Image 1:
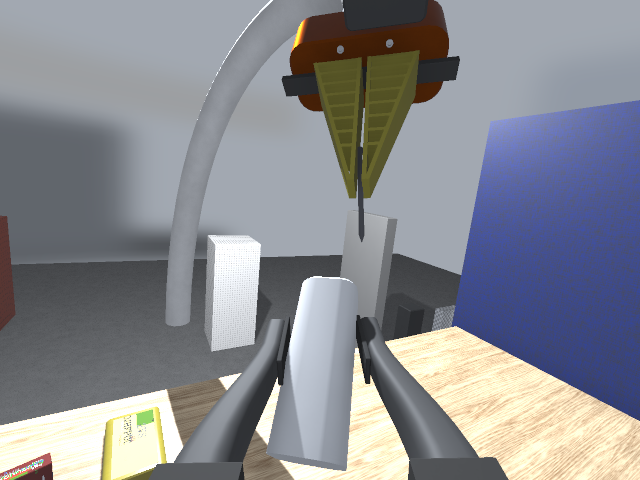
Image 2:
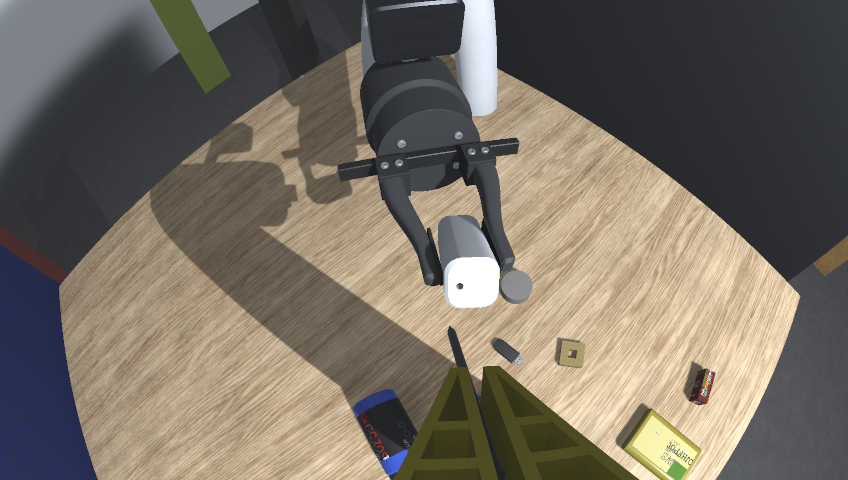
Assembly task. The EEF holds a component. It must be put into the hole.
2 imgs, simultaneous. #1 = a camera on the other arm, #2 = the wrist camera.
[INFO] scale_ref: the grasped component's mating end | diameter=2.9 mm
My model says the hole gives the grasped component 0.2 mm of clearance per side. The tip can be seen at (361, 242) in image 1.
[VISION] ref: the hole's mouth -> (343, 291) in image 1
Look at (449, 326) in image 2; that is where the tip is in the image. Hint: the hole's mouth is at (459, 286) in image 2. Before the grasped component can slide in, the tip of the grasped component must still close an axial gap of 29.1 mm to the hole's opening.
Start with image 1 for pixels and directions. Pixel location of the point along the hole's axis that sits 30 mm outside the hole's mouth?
(349, 240)
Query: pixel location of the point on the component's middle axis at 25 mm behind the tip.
(360, 203)
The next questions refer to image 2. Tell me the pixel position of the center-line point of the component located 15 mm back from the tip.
(456, 348)
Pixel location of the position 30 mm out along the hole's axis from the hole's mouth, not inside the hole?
(467, 326)
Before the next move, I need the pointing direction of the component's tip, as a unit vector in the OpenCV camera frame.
[-0.08, -0.24, 0.97]
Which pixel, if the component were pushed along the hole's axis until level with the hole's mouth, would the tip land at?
(444, 287)
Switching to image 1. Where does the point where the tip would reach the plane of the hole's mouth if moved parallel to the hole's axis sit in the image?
(358, 293)
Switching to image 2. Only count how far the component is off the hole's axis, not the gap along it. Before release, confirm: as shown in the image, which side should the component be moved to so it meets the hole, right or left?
Right
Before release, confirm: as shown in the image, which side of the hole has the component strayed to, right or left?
Left
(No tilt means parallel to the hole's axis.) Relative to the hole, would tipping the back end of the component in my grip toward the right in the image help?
No
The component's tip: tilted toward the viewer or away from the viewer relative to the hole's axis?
Away
